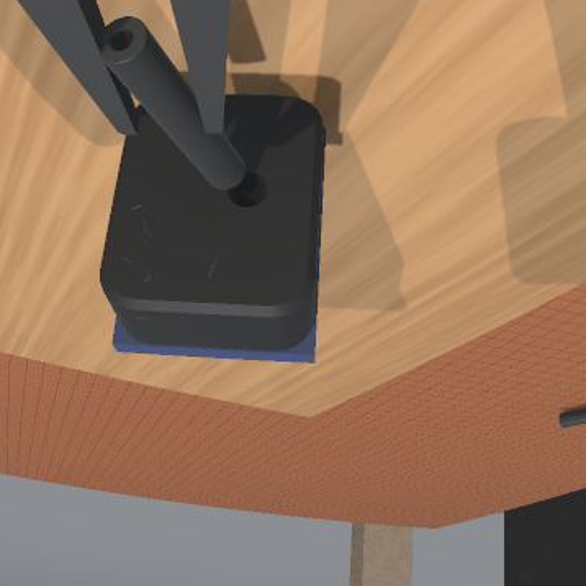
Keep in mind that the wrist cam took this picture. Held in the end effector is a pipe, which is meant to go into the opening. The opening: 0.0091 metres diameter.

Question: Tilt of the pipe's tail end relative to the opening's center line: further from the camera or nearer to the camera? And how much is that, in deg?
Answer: nearer, 9°
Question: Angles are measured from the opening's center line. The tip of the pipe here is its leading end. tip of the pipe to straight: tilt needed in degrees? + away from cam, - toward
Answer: -9°
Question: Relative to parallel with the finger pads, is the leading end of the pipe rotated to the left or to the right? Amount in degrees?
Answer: right, 11°
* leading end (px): (226, 171)
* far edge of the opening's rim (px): (244, 172)
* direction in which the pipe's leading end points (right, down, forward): [0.19, 0.27, 0.94]
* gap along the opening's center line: 5.0 mm
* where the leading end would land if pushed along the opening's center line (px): (228, 183)
